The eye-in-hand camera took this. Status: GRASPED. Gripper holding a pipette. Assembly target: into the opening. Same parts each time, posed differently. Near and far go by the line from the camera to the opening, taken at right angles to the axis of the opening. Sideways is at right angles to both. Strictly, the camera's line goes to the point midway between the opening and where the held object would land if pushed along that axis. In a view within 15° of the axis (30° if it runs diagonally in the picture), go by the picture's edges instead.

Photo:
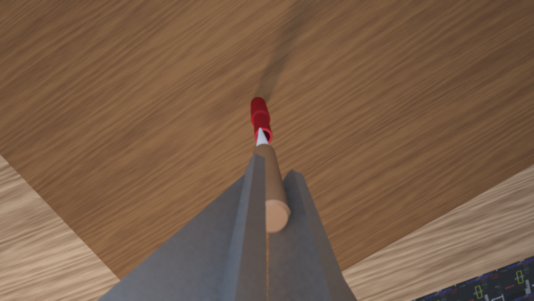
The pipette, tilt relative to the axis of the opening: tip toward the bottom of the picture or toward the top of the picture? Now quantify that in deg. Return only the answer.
0°
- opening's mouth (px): (263, 136)

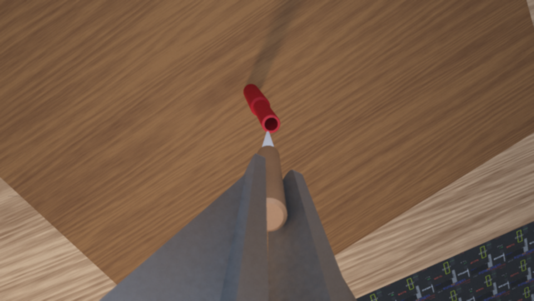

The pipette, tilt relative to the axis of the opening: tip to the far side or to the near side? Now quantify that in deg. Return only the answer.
7° to the far side
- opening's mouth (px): (271, 124)

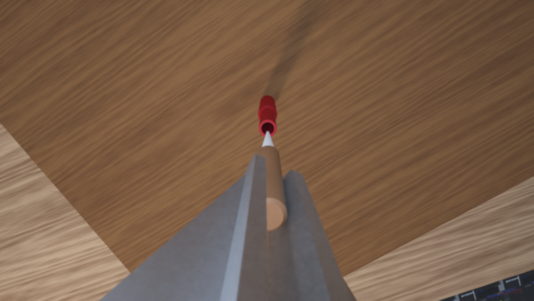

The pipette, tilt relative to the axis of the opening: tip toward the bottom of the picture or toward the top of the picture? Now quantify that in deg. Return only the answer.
0°
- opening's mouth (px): (267, 128)

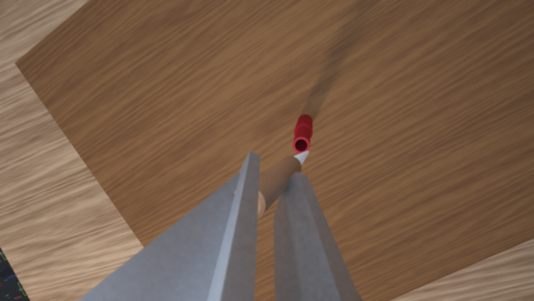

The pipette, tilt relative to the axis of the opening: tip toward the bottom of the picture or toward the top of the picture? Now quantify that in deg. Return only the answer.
4° down
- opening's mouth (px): (301, 145)

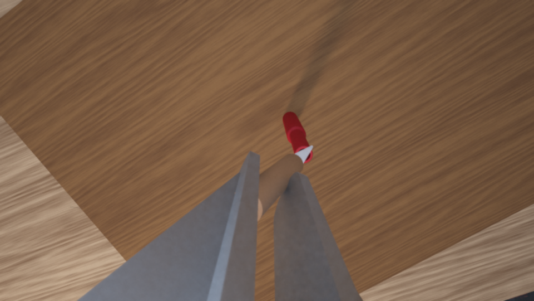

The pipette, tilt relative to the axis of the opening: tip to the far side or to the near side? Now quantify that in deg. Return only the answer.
12° to the far side
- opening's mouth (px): (304, 154)

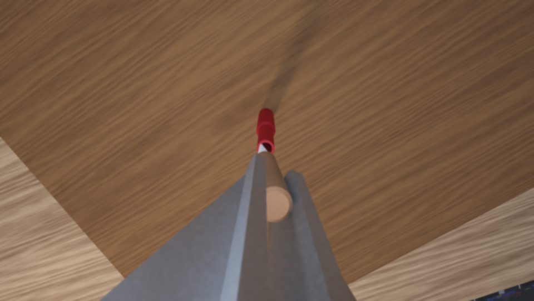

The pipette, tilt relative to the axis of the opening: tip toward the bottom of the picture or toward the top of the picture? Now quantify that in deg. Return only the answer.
6° down
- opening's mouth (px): (265, 148)

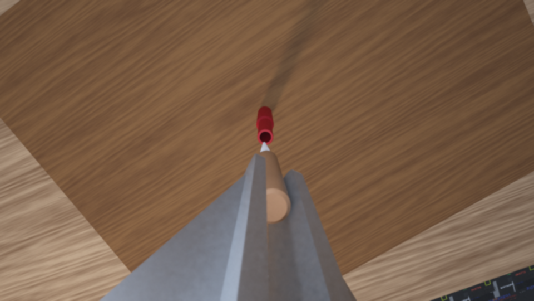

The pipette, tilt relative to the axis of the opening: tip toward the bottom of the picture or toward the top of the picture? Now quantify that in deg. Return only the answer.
3° down
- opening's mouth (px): (265, 137)

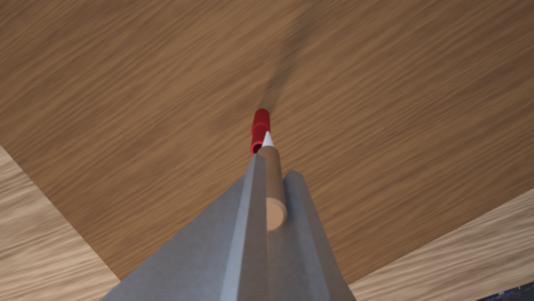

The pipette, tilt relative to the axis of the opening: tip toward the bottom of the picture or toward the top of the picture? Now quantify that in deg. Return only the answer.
0°
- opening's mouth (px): (259, 150)
